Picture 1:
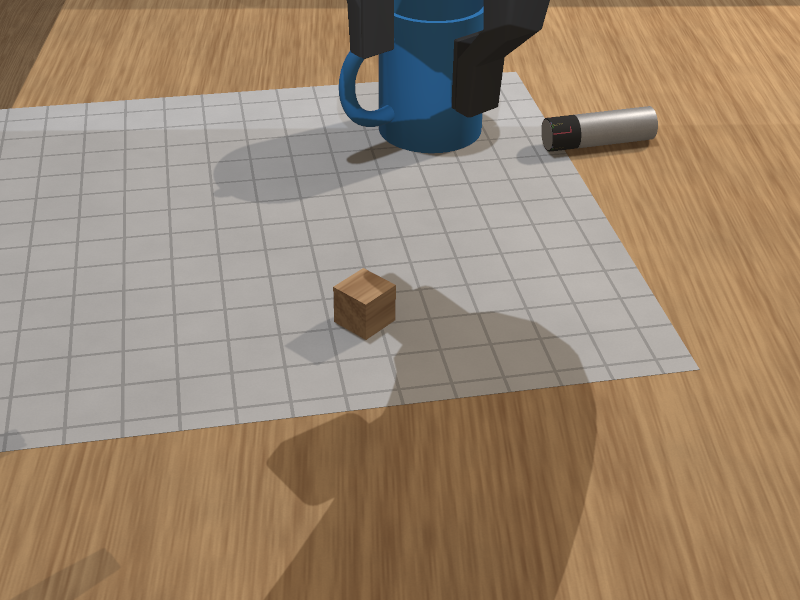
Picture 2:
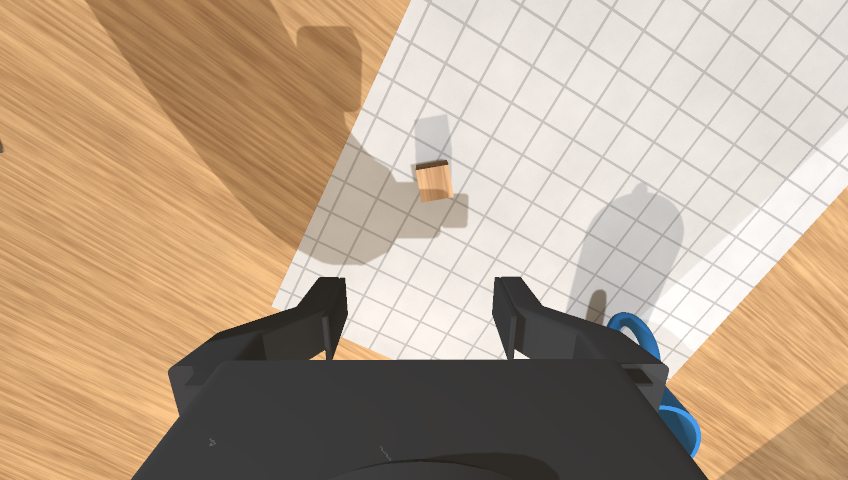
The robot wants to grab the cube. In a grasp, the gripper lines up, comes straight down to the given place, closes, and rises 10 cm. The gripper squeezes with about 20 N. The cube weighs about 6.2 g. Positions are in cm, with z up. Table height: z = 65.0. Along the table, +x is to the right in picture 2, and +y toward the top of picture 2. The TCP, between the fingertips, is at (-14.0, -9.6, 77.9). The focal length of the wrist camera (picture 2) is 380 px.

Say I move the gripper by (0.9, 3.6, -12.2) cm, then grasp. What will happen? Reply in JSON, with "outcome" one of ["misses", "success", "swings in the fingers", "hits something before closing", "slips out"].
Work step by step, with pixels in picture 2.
Open fingertips: (388, 162) and (476, 162)
Their height above the table: 0.6 cm
Way in: clear.
The fingers overlap it by 1.5 cm from their tips.
Width at the pads: 2.2 cm
Once gripped, the pads press on it about 5° from head-on.
Weight: about 6.2 g
Center of mass: (434, 180), 0.9 cm horizontally from the middle of where it's gripped
The pads can hold that.
Answer: {"outcome": "success"}

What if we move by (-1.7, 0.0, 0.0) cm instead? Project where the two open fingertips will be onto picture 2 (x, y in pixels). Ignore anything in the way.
(304, 296) and (450, 295)

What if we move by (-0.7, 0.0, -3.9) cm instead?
(346, 259) and (464, 259)

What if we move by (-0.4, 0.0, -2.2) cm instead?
(347, 273) and (476, 272)

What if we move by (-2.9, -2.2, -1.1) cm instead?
(291, 327) and (423, 326)

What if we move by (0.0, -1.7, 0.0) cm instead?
(349, 331) and (490, 330)

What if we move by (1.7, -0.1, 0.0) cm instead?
(389, 297) and (534, 297)

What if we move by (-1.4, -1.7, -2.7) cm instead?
(331, 300) and (453, 300)

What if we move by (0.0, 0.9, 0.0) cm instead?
(345, 276) and (494, 276)
